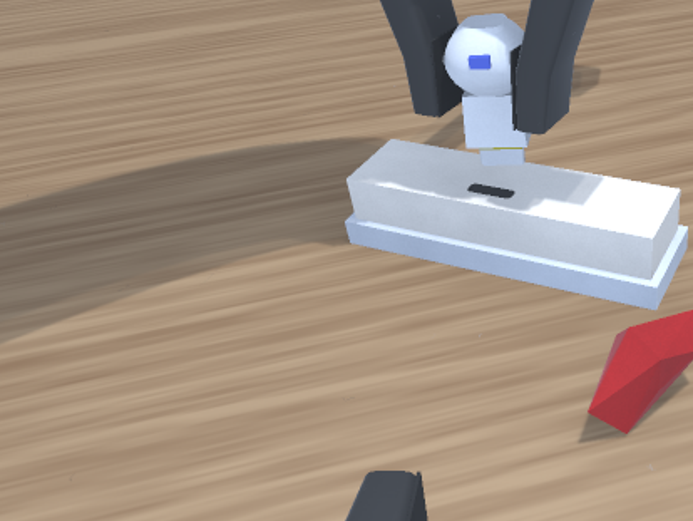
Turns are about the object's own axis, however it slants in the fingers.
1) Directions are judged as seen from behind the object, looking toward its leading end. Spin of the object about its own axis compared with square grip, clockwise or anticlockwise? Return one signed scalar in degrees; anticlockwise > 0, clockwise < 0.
16
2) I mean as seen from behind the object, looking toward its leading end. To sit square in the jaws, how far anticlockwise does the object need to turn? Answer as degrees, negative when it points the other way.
-16
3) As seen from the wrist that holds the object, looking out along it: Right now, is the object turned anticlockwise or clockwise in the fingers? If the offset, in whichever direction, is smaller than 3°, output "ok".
Anticlockwise
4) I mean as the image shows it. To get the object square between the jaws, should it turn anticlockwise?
No
